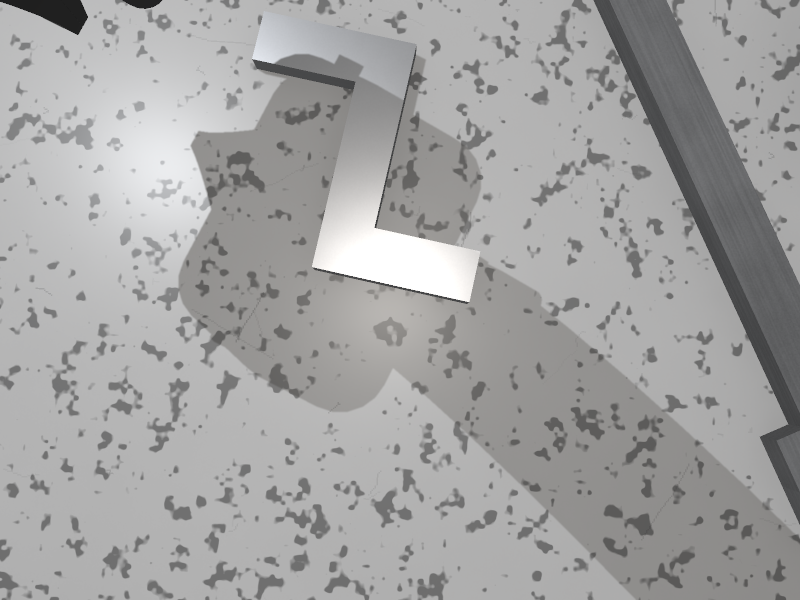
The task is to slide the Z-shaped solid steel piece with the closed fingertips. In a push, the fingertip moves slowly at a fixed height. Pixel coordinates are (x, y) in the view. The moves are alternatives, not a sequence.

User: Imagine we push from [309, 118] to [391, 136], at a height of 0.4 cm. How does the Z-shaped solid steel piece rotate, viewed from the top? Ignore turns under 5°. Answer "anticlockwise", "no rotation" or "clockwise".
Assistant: clockwise

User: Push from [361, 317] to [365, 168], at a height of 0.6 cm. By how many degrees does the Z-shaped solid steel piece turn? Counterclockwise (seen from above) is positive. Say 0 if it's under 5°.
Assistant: 0

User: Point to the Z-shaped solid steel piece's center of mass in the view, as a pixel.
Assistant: [365, 157]

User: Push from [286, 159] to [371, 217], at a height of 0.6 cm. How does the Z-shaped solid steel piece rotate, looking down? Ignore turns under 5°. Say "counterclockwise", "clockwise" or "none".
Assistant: counterclockwise

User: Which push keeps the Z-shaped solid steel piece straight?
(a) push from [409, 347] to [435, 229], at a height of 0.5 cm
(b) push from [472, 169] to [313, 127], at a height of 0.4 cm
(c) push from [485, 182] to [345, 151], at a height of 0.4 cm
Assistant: (c)
